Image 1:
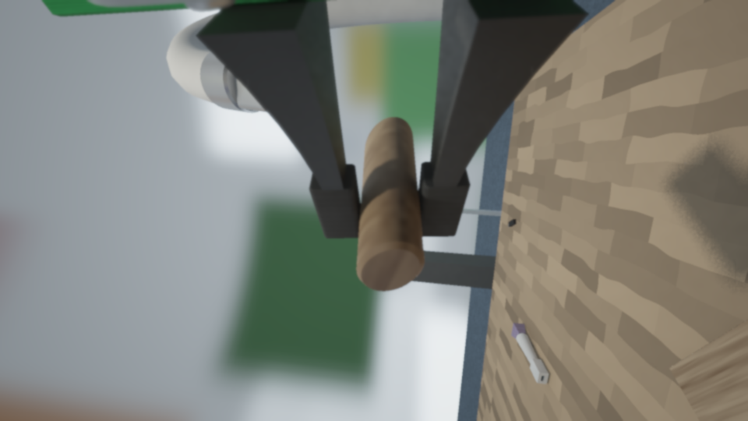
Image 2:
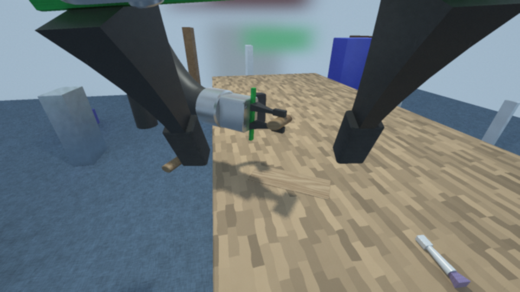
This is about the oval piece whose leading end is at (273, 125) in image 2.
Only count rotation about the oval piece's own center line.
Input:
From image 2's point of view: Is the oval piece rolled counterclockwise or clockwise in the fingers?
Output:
Counterclockwise
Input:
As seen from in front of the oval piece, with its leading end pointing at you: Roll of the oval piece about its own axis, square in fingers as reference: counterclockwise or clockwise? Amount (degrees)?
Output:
13° counterclockwise
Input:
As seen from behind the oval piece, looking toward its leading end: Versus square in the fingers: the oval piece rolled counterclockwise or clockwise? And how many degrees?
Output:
13° clockwise
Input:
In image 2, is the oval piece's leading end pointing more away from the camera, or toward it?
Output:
Toward
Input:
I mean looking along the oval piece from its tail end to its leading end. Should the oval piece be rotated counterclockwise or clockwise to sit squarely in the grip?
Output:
Counterclockwise
